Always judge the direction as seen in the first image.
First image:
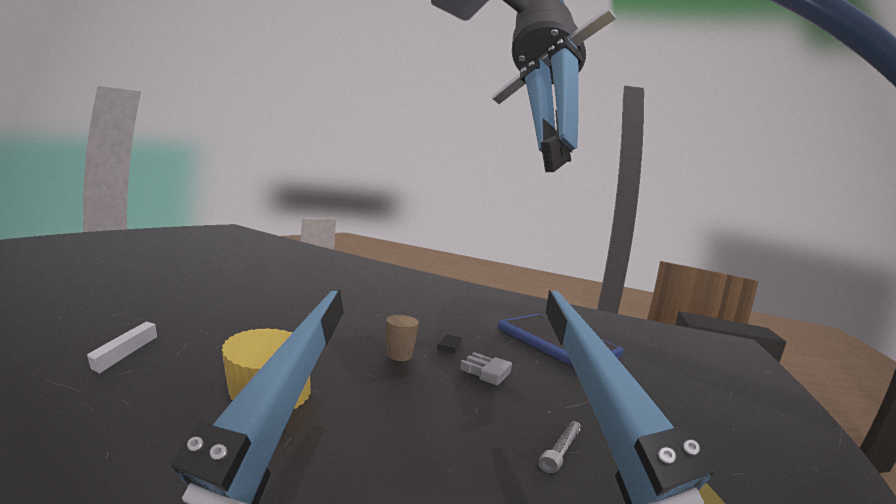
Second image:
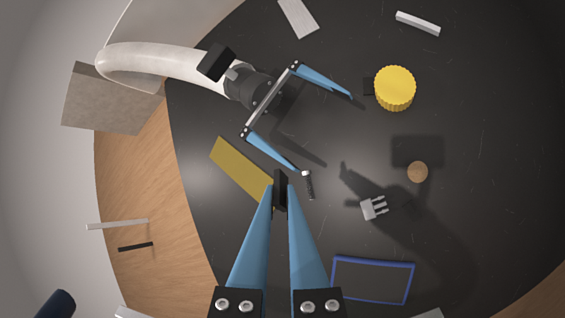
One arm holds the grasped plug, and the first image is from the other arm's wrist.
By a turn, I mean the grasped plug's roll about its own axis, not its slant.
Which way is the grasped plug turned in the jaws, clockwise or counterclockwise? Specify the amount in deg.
Clockwise, 25°

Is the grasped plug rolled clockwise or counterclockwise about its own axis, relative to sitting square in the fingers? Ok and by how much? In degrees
Clockwise, 25°
